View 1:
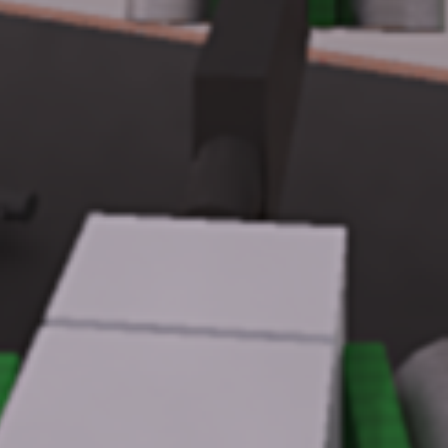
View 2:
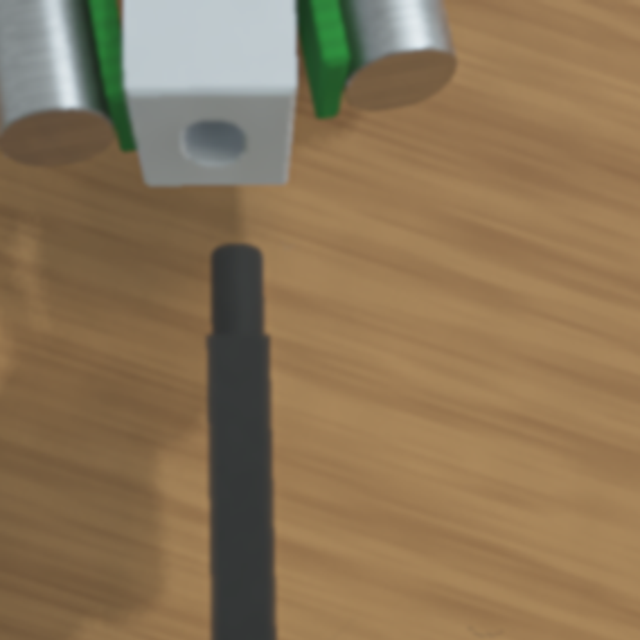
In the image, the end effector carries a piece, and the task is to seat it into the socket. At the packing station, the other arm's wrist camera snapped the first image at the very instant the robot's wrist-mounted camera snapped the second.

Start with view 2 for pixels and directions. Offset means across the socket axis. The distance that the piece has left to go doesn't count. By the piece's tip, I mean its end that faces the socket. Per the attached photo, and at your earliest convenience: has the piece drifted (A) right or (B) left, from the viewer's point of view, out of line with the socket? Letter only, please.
A

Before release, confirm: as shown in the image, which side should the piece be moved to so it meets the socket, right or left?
Left
